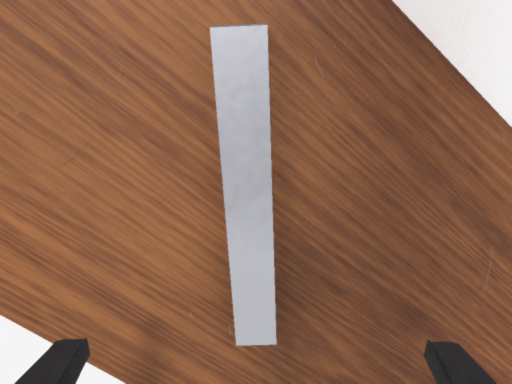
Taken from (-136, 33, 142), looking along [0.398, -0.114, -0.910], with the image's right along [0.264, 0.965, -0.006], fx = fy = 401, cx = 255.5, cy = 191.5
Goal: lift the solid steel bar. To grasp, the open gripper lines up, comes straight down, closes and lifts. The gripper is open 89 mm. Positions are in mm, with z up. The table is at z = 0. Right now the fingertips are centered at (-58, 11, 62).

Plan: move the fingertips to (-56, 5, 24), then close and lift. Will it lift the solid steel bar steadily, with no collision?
No
